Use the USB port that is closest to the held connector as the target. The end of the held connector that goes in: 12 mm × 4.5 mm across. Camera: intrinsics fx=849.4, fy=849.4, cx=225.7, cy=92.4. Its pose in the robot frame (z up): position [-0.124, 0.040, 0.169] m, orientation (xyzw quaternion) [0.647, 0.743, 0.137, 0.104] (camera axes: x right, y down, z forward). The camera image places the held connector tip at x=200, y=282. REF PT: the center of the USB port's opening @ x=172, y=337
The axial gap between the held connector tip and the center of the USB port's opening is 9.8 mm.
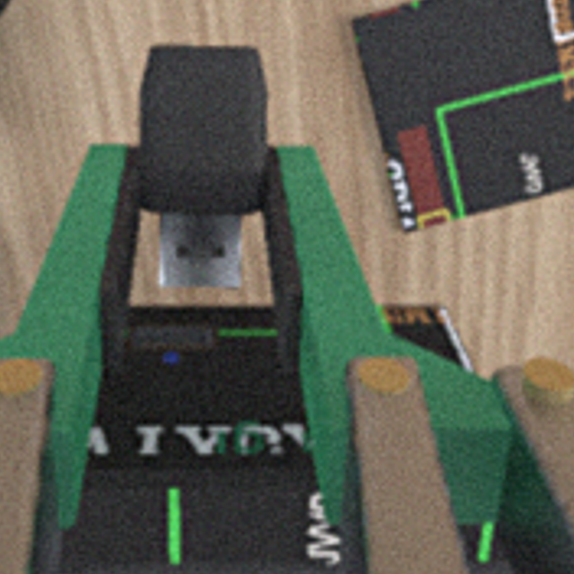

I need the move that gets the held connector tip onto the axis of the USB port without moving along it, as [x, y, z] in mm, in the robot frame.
[0.5, -4.2, 0.1]
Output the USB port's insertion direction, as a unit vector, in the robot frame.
[0.99, 0.13, 0.00]
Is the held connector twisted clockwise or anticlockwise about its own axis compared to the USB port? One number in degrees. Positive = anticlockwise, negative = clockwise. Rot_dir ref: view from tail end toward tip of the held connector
0
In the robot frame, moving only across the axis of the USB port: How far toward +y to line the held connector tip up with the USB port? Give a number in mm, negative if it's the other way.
-4
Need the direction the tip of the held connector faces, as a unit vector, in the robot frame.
[0.98, 0.11, 0.18]
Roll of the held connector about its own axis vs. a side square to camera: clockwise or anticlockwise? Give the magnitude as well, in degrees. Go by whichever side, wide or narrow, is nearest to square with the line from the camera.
0°
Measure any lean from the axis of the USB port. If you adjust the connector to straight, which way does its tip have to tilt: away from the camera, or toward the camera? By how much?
Away from the camera, 10 degrees
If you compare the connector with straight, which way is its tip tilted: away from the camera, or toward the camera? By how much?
Toward the camera, 10 degrees
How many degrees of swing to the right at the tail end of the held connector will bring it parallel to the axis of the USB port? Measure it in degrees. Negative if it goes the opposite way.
-1
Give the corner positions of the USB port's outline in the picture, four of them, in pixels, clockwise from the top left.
x=133, y=328, x=212, y=328, x=212, y=347, x=131, y=347
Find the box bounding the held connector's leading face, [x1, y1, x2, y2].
[159, 276, 240, 288]
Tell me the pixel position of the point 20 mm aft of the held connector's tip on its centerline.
x=202, y=153
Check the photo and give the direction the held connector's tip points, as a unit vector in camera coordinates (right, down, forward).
[-0.02, 0.99, 0.16]
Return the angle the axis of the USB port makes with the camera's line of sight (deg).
54°
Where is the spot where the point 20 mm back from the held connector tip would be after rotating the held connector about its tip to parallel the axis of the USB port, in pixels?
x=200, y=161
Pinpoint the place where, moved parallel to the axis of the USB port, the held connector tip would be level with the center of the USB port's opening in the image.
x=199, y=337
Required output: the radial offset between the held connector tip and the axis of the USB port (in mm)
4 mm
